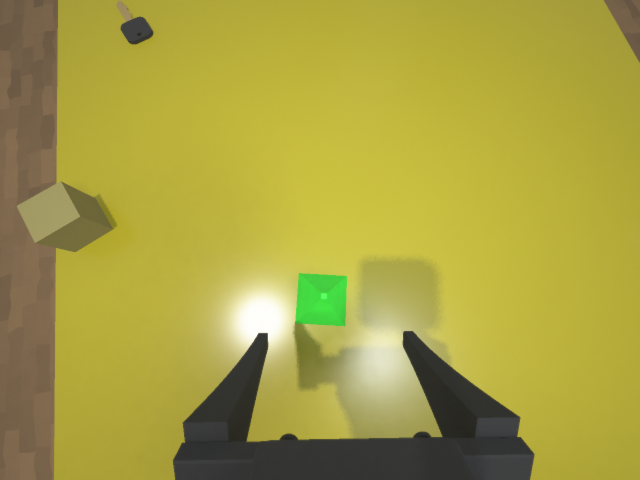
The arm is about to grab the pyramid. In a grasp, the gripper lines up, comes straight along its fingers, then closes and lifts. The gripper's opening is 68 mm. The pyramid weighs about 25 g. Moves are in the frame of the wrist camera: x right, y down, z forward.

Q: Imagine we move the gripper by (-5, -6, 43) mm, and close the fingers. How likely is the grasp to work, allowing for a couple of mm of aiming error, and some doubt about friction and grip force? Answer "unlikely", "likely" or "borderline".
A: likely

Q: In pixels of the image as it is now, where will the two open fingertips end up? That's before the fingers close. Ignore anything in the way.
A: (272, 306) and (376, 305)

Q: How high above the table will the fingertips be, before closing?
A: 21 mm

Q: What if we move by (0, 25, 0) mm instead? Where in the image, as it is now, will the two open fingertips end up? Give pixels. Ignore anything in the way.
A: (268, 390) and (402, 388)

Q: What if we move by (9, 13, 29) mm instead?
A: (291, 344) and (403, 343)

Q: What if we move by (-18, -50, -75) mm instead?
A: (130, 237) and (421, 236)

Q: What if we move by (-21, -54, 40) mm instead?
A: (246, 233) and (352, 233)

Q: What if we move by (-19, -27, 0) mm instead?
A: (231, 286) and (366, 284)

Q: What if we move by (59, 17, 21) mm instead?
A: (377, 356) and (494, 355)

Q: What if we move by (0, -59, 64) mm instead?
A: (284, 227) and (377, 227)

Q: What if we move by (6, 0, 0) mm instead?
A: (279, 339) and (414, 338)
